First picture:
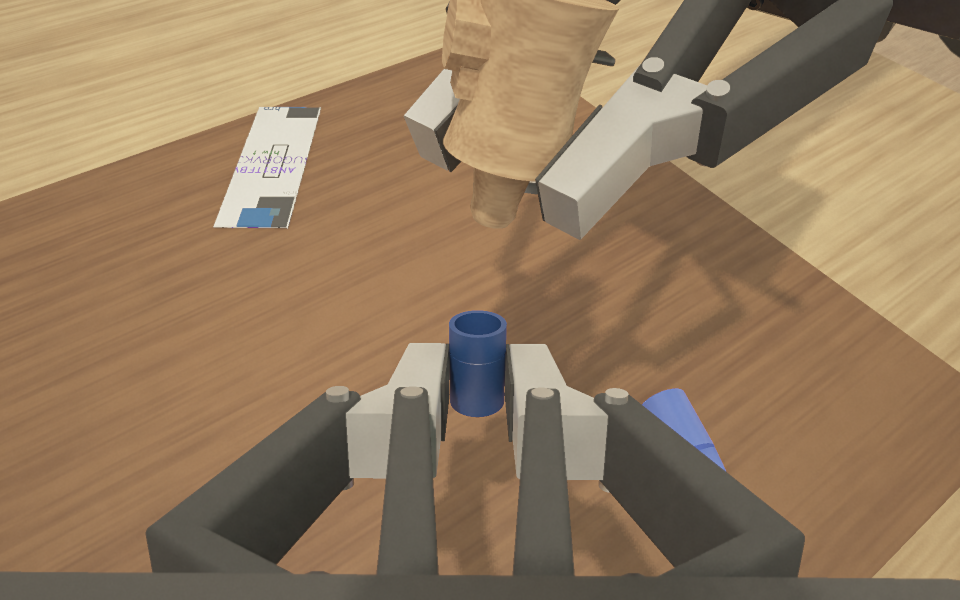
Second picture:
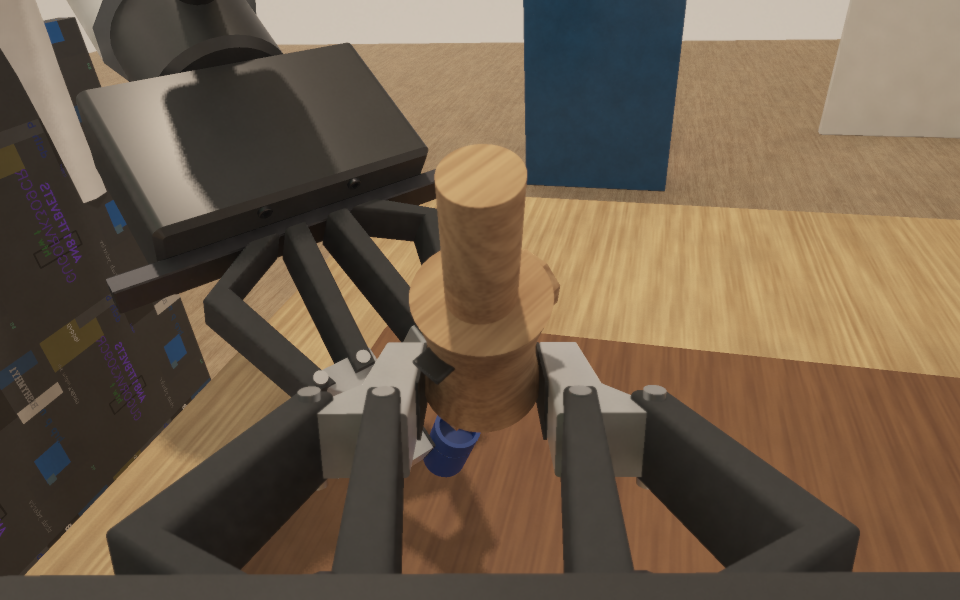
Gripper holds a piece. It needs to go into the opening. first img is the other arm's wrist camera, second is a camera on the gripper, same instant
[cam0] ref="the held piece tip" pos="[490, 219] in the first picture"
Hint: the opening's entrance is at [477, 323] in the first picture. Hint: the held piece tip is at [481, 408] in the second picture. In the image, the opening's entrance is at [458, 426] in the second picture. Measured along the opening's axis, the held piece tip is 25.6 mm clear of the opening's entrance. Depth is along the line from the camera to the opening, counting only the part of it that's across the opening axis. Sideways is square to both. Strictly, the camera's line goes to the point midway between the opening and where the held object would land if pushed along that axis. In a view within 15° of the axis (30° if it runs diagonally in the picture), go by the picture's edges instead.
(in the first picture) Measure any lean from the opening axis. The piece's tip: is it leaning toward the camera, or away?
away

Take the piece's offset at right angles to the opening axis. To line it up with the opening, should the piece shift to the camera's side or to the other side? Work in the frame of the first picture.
the camera's side

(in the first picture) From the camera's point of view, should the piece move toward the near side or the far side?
Toward the near side.

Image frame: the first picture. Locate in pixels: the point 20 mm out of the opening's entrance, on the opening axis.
[478, 250]

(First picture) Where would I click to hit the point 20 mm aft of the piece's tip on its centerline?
[509, 141]

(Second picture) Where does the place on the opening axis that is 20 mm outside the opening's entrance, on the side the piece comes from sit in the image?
[472, 395]

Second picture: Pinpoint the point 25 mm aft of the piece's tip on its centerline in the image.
[481, 361]

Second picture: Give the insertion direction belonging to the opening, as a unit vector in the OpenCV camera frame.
[-0.23, 0.60, 0.77]

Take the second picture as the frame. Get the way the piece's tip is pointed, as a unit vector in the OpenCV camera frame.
[0.00, 0.59, 0.80]

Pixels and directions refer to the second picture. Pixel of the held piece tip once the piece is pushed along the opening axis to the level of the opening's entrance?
[462, 446]

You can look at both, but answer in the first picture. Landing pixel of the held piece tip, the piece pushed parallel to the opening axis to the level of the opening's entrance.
[489, 312]

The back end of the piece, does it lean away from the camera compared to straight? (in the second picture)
No

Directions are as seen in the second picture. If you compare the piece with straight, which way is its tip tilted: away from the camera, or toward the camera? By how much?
Away from the camera, 6 degrees
